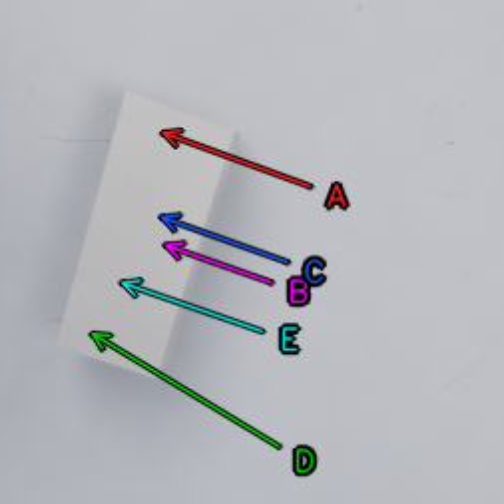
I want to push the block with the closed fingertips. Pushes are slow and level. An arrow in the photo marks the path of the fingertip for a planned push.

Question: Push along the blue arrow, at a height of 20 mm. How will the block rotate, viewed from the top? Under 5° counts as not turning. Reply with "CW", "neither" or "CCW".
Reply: CCW
